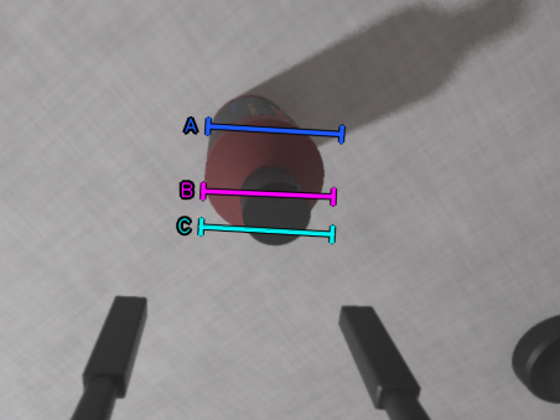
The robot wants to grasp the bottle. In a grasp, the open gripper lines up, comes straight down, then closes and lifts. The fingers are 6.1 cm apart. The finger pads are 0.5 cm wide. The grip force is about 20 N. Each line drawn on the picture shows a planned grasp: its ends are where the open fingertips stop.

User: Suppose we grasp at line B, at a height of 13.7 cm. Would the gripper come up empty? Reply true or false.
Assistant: false
